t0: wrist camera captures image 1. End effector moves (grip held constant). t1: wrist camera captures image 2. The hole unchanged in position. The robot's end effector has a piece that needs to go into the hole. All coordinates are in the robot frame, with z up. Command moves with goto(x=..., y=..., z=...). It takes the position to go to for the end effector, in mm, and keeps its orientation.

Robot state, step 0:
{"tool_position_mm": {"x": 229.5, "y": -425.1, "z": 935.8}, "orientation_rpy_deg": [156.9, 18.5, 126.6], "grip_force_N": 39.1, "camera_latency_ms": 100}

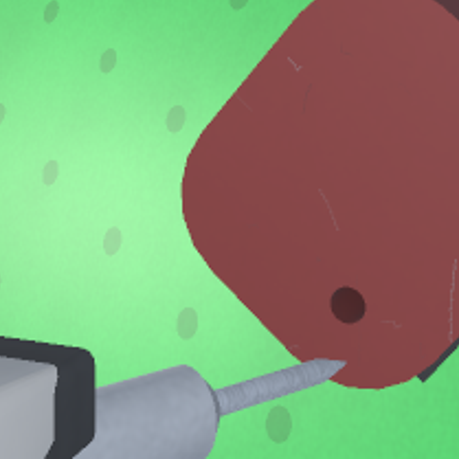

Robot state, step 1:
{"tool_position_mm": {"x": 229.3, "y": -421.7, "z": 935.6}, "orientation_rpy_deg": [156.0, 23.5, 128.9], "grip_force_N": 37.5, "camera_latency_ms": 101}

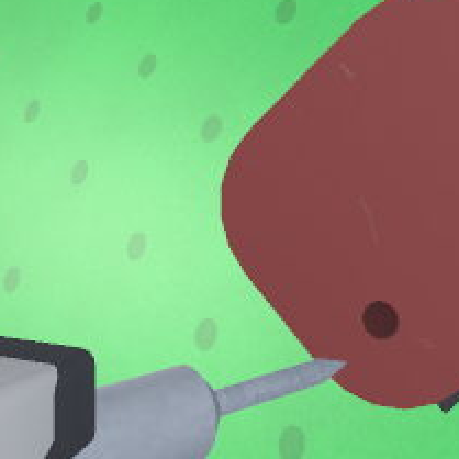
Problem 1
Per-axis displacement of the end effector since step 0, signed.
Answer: {"x": -0.2, "y": 3.4, "z": -0.2}
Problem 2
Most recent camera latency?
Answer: 101 ms
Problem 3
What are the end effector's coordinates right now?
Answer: {"x": 229.3, "y": -421.7, "z": 935.6}
